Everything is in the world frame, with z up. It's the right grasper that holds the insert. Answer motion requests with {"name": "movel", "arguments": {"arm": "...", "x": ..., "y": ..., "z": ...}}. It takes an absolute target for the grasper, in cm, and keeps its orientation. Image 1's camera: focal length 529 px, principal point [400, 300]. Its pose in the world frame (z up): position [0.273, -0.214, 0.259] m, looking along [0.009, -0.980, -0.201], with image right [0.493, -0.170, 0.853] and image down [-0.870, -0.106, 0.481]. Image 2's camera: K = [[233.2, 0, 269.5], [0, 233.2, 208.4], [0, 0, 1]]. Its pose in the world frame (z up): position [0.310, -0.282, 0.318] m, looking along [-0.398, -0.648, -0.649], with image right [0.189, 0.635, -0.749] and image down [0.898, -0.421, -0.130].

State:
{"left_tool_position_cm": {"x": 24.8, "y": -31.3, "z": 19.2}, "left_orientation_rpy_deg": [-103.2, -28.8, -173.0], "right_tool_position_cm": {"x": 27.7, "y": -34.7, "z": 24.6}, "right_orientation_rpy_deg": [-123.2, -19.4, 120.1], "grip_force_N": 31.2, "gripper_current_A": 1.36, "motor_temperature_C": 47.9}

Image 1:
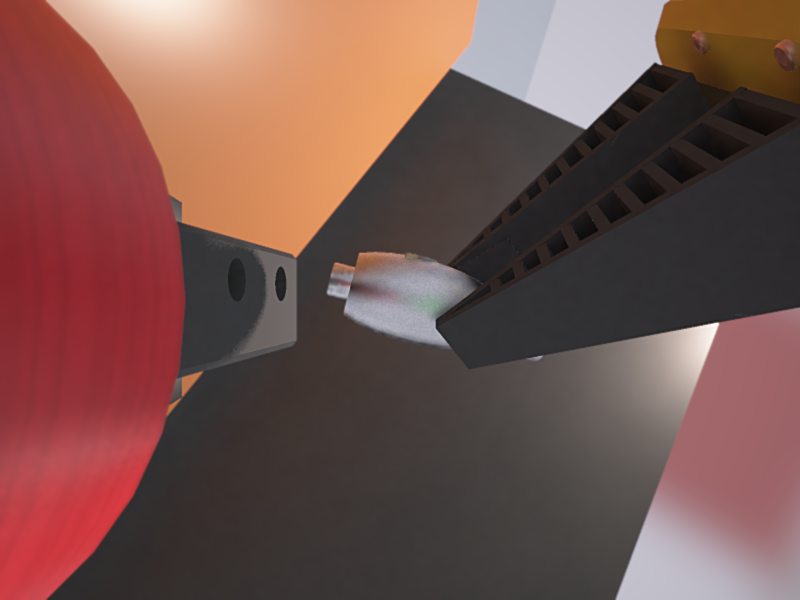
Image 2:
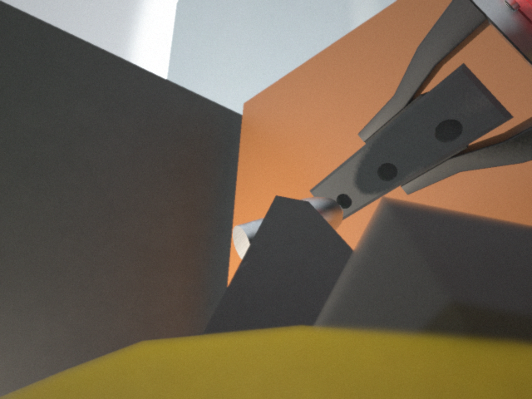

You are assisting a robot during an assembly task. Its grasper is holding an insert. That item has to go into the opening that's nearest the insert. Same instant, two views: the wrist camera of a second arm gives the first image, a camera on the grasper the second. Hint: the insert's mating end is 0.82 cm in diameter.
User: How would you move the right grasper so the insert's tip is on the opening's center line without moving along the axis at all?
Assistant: {"name": "movel", "arguments": {"arm": "right", "x": 27.6, "y": -34.8, "z": 24.7}}
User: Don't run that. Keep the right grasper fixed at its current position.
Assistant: {"name": "movel", "arguments": {"arm": "right", "x": 27.7, "y": -34.7, "z": 24.6}}
